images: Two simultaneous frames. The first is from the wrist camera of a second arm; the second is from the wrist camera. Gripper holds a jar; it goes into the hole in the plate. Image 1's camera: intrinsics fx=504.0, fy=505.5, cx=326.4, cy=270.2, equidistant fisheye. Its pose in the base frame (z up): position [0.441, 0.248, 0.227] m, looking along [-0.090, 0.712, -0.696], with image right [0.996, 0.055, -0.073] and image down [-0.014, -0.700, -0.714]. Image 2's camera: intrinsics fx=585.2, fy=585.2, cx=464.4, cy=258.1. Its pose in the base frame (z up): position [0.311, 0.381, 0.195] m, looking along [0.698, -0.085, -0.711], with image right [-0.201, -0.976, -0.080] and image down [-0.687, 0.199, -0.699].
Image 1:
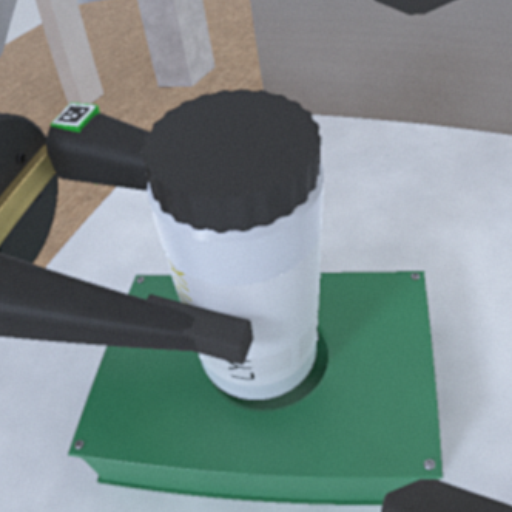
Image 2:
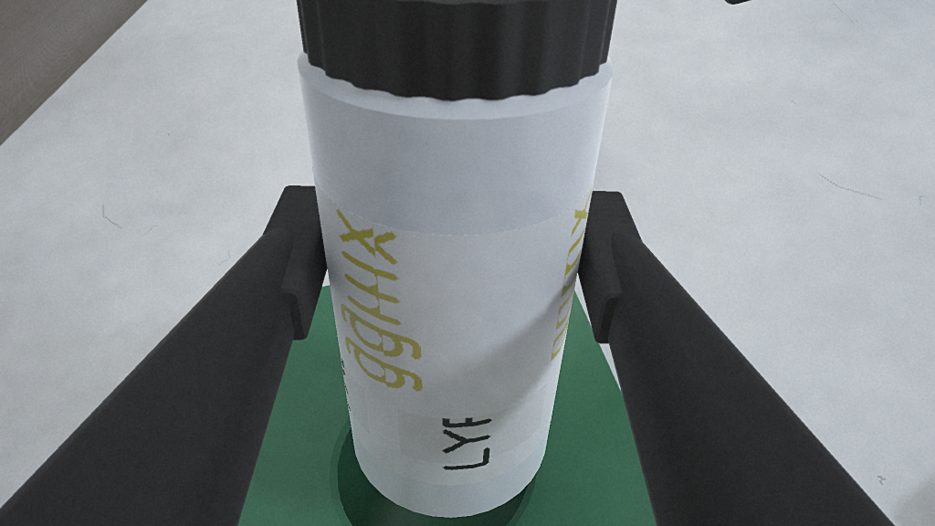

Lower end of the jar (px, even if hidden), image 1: (258, 347)
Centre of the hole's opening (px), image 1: (269, 357)
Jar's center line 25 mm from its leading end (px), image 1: (253, 317)
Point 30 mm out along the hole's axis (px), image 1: (258, 316)
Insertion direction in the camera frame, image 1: [0.07, 0.71, 0.70]
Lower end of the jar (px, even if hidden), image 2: (450, 430)
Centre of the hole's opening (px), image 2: (432, 457)
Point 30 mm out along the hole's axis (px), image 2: (418, 403)
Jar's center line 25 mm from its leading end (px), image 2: (451, 367)
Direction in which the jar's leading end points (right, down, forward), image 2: [-0.02, 0.80, 0.60]
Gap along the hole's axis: 16.0 mm
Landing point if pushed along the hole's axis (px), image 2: (455, 457)
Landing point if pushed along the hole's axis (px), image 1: (264, 368)

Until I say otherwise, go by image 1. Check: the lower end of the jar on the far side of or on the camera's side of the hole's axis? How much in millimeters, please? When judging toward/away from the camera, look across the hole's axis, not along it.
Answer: 5.5 mm to the camera's side

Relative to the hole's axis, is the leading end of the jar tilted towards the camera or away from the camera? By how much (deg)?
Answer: 9° away

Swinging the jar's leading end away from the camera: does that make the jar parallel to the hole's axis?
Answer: No

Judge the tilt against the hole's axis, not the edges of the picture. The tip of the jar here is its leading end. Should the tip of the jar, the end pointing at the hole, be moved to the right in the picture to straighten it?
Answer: Yes
